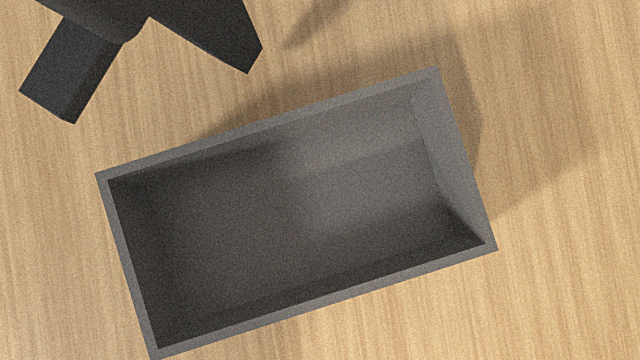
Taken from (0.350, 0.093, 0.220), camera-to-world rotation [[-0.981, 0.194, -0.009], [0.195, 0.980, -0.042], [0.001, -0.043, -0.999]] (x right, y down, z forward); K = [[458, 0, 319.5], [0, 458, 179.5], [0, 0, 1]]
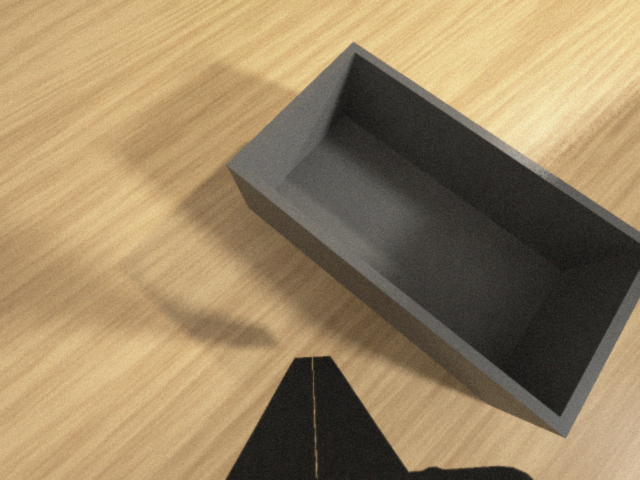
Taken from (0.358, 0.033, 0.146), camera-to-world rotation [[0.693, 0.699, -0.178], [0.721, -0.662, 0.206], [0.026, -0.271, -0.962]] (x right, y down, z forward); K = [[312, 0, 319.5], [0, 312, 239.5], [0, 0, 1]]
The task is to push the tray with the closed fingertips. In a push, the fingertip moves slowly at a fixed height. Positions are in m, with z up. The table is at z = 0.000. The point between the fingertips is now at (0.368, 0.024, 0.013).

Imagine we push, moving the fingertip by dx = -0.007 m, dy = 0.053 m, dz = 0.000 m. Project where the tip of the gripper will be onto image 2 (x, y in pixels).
(389, 260)

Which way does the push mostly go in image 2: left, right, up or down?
up

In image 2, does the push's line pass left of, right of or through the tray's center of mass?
Through it

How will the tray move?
It slides along with almost no turn.

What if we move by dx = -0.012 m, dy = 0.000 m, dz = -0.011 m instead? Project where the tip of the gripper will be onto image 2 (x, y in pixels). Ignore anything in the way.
(292, 340)

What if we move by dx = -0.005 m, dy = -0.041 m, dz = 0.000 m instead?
(223, 434)
